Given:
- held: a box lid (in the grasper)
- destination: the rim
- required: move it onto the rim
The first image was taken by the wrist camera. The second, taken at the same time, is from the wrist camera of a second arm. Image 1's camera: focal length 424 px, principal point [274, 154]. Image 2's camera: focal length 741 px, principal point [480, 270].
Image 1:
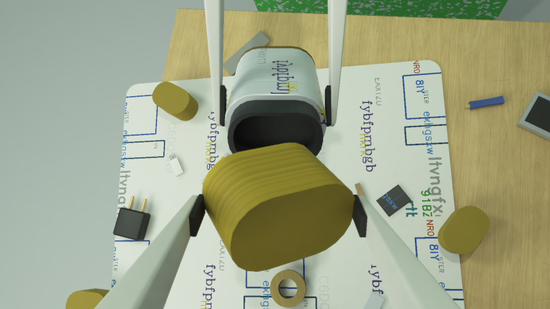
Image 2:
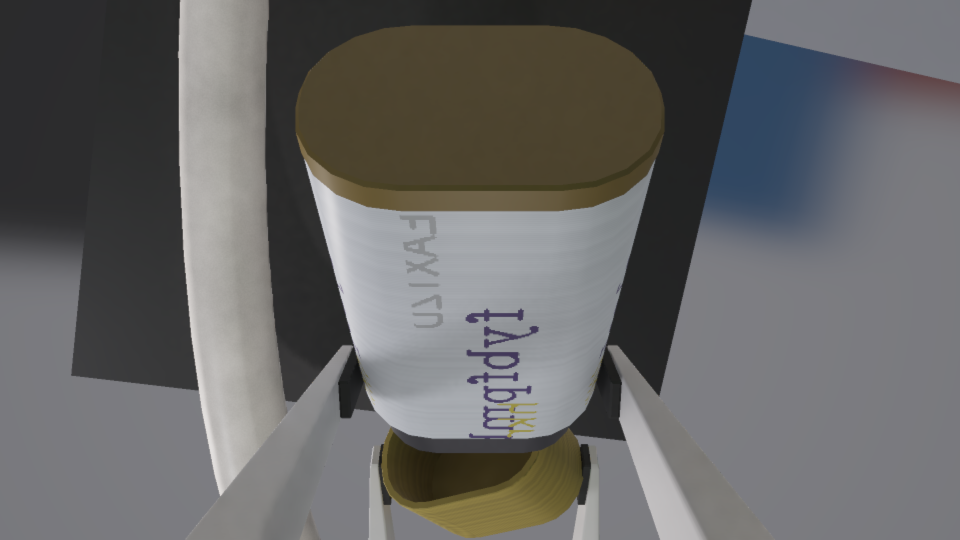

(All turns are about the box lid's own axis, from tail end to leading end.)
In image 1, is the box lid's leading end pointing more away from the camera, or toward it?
Away

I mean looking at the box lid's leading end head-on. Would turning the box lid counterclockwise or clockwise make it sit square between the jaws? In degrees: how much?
Clockwise, 4 degrees

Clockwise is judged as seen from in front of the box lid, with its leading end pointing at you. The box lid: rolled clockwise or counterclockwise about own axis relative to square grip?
Counterclockwise

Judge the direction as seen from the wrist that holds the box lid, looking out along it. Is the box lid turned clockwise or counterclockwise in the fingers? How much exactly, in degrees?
Clockwise, 4 degrees

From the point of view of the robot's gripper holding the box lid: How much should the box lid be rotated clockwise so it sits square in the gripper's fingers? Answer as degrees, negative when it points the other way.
-4
